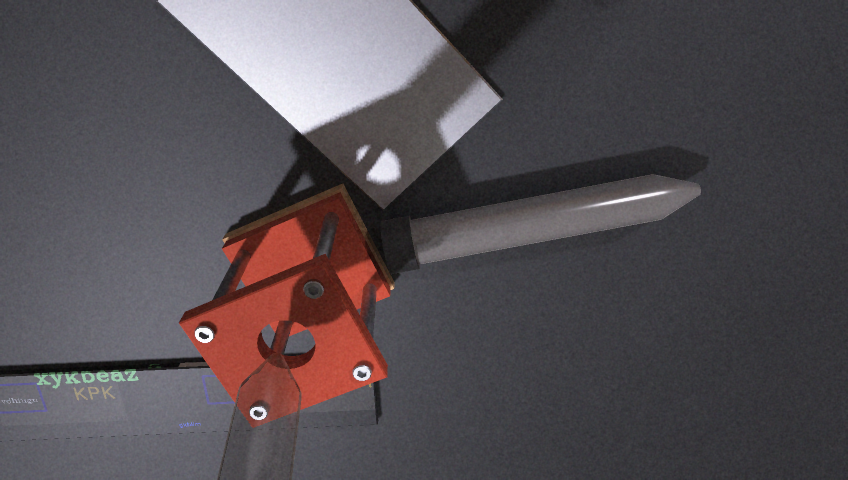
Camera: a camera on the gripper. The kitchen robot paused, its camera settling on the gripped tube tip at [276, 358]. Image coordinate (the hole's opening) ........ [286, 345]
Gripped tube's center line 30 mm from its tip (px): [261, 443]
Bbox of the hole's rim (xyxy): [257, 320, 315, 368]
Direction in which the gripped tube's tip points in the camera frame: [-0.07, -0.51, 0.85]
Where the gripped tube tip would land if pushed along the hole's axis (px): [282, 340]
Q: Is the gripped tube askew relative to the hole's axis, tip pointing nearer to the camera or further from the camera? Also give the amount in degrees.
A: Nearer, 4.6 degrees
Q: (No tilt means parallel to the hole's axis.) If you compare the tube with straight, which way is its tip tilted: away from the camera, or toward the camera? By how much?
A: Toward the camera, 4.6 degrees
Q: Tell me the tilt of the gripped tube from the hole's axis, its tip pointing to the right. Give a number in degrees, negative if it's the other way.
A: -4.3
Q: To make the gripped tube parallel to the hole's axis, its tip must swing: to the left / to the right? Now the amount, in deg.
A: Right, 4.3 degrees
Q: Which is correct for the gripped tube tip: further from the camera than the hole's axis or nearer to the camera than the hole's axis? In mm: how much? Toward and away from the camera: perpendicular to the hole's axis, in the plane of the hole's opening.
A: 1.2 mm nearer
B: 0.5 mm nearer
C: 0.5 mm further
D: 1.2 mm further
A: A
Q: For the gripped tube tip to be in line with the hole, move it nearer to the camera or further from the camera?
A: Further
